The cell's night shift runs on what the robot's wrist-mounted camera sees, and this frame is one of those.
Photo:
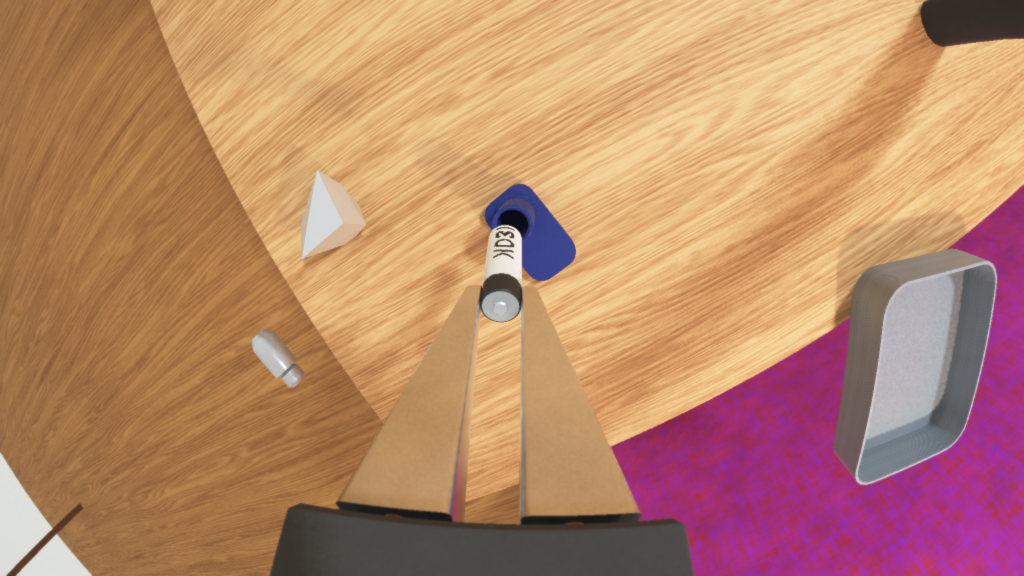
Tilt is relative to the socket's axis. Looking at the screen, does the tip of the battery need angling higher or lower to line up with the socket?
Lower
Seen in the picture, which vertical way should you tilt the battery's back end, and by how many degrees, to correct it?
Up, 16°
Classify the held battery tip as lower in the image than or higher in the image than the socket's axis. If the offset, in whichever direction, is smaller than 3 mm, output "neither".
neither
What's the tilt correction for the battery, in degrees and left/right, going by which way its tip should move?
3° right
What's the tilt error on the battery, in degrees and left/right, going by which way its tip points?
3° left
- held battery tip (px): (505,239)
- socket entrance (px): (512,225)
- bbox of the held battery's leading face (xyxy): [489, 224, 521, 253]
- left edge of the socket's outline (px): (496,225)
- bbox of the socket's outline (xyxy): [496, 209, 528, 241]
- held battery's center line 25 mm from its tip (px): (503,269)
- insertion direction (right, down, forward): [0.08, -0.29, 0.95]
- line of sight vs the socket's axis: 10 degrees
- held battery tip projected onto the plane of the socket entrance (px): (512,225)
